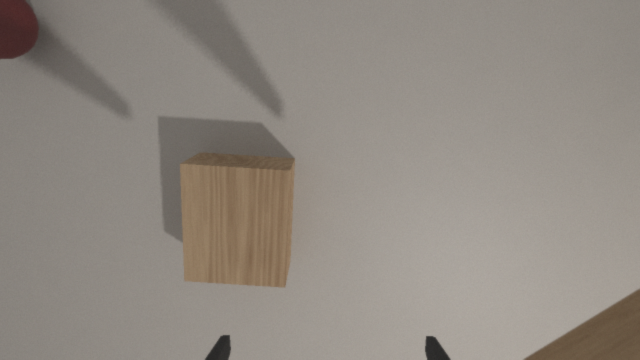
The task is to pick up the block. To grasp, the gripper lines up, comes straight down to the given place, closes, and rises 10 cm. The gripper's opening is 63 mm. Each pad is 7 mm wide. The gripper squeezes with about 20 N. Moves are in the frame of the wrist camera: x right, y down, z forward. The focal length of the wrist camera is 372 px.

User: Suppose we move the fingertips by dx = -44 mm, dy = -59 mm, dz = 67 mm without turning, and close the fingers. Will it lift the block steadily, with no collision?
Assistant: Yes
